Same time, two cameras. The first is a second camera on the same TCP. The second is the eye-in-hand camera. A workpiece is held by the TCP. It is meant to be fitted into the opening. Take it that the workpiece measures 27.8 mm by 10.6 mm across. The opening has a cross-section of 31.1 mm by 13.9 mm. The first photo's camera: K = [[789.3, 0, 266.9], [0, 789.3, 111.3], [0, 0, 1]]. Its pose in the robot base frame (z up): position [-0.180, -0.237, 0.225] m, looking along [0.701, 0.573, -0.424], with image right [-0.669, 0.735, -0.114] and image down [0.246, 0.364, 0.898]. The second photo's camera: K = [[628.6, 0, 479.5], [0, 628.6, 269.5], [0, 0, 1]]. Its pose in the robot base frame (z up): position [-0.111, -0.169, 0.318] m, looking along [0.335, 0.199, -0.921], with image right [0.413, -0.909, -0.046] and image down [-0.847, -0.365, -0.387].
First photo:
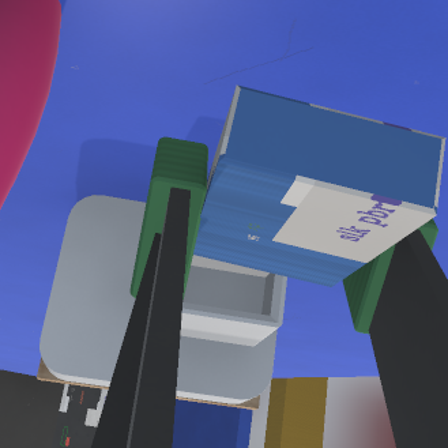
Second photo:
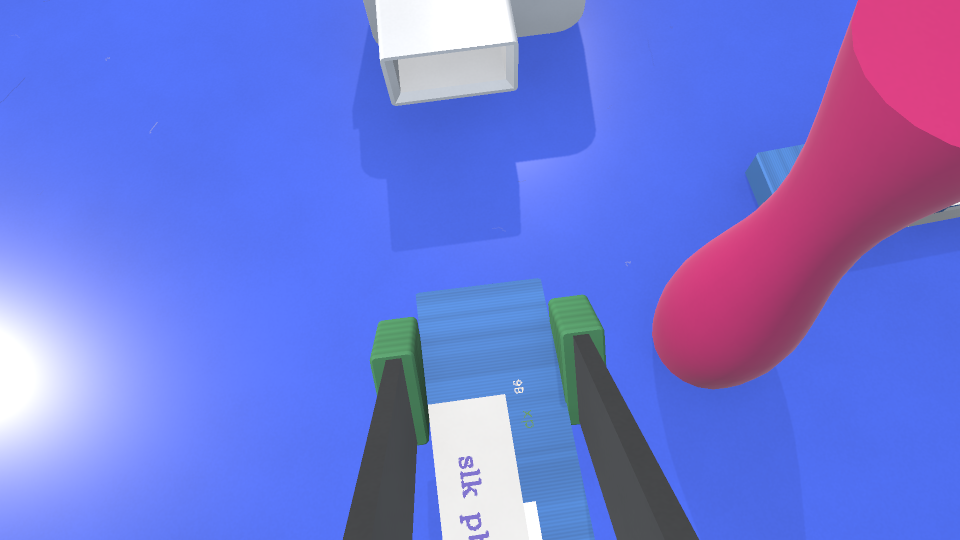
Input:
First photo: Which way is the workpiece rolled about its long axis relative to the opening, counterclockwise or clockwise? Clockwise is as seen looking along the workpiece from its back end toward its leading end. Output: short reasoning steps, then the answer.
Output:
Across its leading end, its midline runs from (197, 227) to (332, 260)
Matched to the opening, that would run from (196, 233) to (333, 254)
So it's rolled about 4° clockwise
=> clockwise
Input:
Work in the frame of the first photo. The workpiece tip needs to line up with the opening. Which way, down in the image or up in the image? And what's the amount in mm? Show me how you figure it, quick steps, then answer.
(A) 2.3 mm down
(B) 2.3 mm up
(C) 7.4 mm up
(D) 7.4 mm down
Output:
Leading end at (265, 244), opening at (219, 280)
Gap along the axis ≈ 69.0 mm
Pushed straight in, it lands at (217, 307)
Its miss has a component of 27.5 px down in the image
Scale that way ≈ 3.71 px/mm
Offset = 27.5 / 3.71 = 7.4 mm
=> C
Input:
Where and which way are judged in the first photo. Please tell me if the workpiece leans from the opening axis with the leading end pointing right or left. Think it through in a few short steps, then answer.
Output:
Leading end at (265, 244)
50 mm back along its center line: (323, 165)
If it were straight, that would be at (335, 151)
The difference has a component of 11.7 px left
At about 7.27 px/mm, that's 11.7 / 7.27 = 1.6 mm
Its back end leans asin(1.6 / 50) = 2° that way, so its leading end points right
=> right
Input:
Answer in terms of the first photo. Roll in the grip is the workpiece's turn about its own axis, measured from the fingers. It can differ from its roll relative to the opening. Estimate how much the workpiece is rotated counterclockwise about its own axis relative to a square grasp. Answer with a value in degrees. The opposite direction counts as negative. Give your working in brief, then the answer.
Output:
Across its leading end, its midline runs from (197, 227) to (332, 260)
Square in the fingers, that would run from (196, 233) to (333, 254)
So it's rolled about 4° clockwise
=> -4
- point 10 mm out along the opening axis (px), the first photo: (224, 272)
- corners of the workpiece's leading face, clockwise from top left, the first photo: (202, 204), (336, 236), (328, 284), (191, 251)
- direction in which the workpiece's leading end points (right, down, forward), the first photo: [-0.16, 0.36, 0.92]
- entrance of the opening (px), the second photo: (452, 75)
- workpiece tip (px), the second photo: (477, 294)
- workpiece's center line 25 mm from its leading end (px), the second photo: (494, 401)
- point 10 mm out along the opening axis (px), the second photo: (455, 104)
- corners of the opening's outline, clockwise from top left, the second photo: (392, 65), (506, 50), (507, 84), (401, 98)
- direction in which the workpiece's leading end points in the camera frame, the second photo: [-0.14, -0.89, 0.43]
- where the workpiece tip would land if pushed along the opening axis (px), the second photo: (447, 57)
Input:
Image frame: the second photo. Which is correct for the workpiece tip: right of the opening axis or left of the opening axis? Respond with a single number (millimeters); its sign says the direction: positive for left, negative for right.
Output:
0.6
